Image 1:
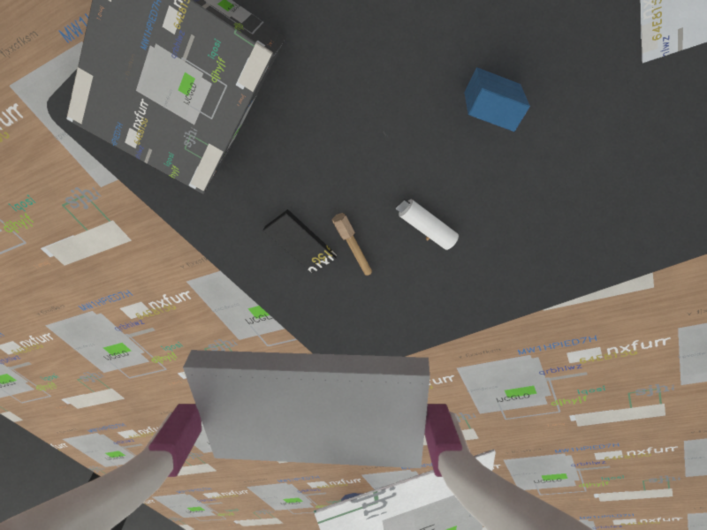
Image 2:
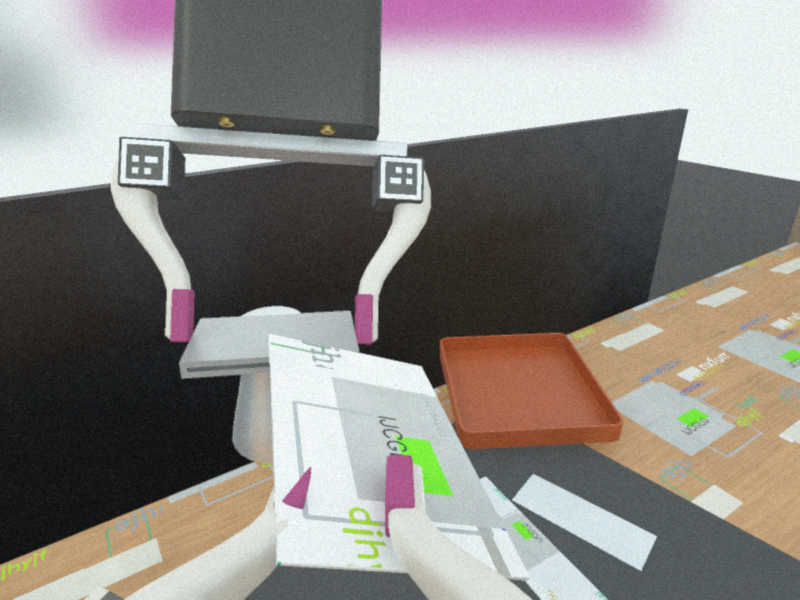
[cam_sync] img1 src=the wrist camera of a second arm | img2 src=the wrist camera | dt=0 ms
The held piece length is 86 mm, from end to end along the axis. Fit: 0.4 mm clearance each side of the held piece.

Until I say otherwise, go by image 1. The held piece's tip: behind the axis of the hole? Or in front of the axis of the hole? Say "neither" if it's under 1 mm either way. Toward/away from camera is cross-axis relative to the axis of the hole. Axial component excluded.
in front
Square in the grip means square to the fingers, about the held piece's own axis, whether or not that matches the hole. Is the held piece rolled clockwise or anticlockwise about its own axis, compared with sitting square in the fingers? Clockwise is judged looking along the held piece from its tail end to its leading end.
clockwise
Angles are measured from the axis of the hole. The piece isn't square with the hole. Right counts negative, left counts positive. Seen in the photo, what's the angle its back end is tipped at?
-4°
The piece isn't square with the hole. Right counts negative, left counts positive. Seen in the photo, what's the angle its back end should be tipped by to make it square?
4°
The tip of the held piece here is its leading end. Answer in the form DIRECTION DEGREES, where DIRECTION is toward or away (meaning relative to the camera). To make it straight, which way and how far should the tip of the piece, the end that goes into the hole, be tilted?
away 4
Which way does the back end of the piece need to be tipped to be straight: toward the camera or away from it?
The back end needs to be tipped toward the camera.
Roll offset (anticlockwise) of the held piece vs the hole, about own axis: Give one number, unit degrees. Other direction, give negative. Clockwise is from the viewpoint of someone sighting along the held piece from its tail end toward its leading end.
-20
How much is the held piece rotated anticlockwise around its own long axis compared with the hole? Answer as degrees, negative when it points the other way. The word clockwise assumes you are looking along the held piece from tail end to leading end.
-20
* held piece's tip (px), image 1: (407, 479)
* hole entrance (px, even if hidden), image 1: (317, 453)
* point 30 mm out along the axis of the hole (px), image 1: (324, 507)
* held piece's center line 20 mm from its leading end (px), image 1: (409, 510)
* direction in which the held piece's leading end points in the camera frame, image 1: [-0.10, -0.77, -0.64]
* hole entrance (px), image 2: (272, 364)
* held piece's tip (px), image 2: (348, 352)
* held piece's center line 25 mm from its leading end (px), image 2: (361, 394)
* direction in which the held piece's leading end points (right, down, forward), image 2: [-0.23, -0.41, 0.88]
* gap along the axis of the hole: 3.5 mm
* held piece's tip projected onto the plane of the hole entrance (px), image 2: (348, 347)
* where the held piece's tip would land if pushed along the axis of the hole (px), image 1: (407, 473)
